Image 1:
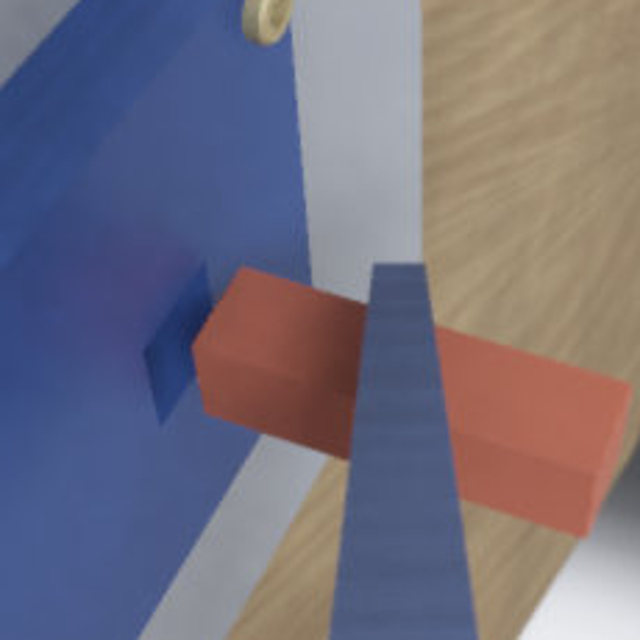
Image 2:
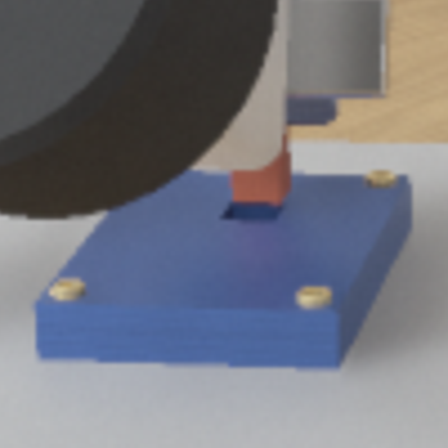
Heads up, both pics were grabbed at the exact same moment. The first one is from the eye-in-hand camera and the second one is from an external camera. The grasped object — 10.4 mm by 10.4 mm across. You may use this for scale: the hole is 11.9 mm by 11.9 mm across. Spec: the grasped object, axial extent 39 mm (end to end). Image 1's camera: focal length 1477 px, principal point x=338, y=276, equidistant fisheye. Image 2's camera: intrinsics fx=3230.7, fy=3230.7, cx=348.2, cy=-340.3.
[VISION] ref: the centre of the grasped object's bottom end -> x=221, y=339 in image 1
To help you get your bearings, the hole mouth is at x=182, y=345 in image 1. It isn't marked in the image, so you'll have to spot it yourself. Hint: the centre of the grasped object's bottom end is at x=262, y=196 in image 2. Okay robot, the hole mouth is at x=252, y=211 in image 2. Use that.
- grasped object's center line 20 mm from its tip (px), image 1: x=416, y=402
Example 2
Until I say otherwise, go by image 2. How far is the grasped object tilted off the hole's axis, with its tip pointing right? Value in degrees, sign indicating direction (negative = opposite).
0
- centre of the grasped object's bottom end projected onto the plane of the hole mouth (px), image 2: x=262, y=207
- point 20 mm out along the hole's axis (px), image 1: x=376, y=413
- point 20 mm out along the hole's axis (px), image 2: x=248, y=119
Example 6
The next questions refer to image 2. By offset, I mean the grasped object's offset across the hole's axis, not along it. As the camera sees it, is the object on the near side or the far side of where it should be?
the far side
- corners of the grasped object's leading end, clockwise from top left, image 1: x=240, y=265, x=249, y=335, x=203, y=412, x=189, y=345
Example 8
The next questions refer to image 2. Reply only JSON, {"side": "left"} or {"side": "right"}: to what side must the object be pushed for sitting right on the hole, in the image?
{"side": "left"}
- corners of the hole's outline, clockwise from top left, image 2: x=231, y=201, x=286, y=203, x=274, y=221, x=218, y=220
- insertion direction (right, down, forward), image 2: [0.04, 0.99, 0.15]
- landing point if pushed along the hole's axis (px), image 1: x=199, y=332
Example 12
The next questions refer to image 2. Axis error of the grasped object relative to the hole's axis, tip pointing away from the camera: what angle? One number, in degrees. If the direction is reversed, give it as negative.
-1
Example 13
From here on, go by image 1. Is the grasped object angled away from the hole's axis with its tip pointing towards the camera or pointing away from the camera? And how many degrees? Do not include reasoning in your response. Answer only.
1° towards
